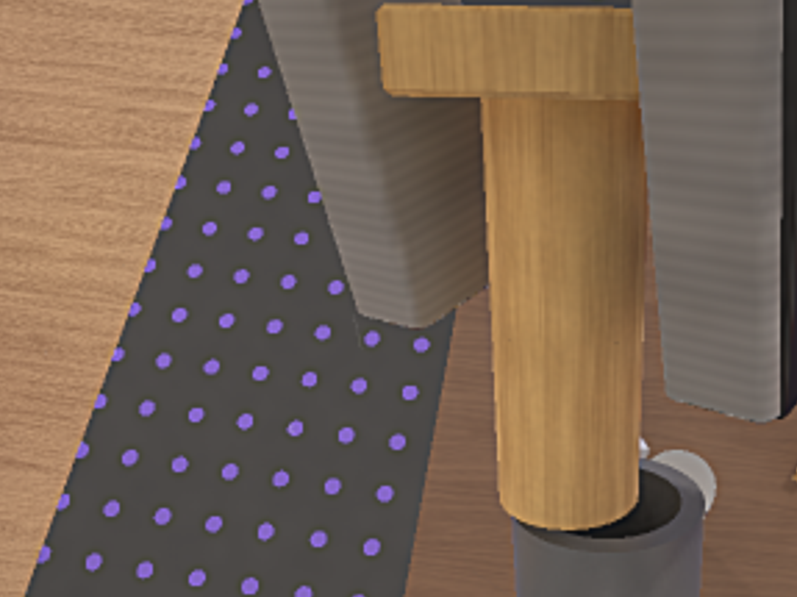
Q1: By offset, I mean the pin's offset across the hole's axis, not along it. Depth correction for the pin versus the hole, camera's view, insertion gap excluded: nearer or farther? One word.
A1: farther
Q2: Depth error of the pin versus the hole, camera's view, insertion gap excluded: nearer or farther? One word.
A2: nearer
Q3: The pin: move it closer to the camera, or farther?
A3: Farther
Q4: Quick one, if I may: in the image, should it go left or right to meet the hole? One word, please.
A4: right
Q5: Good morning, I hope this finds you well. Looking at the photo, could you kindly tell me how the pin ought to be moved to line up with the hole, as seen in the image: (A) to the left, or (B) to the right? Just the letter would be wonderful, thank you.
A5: B
